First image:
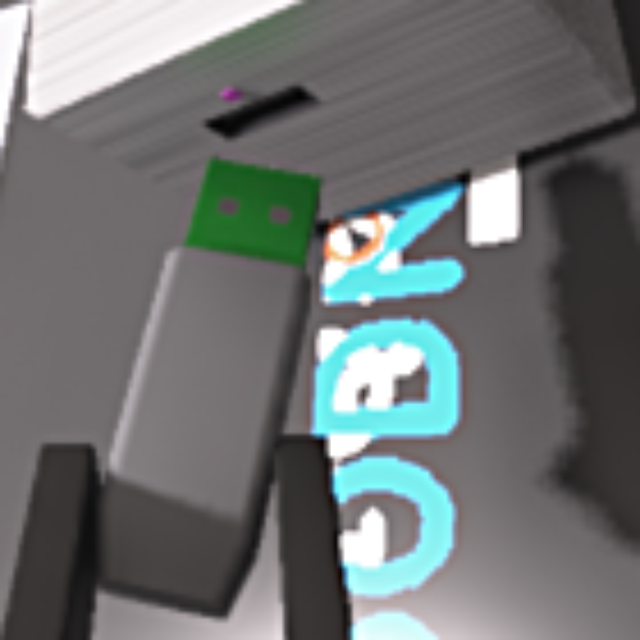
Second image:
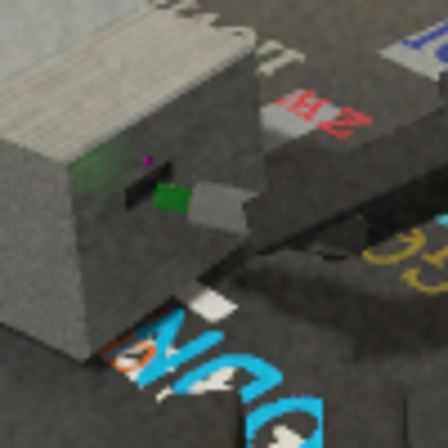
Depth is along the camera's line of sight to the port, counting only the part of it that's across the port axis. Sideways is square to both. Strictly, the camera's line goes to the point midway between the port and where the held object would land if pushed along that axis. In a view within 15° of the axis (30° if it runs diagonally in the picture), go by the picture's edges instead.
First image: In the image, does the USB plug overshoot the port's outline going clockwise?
Yes.

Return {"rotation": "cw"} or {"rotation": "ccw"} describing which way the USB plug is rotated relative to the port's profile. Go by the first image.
{"rotation": "cw"}

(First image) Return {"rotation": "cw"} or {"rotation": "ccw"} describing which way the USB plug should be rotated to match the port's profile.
{"rotation": "ccw"}

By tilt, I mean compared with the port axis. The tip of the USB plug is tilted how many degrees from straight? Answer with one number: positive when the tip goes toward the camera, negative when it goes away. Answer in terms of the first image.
-8°

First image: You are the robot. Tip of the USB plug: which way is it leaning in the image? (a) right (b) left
a
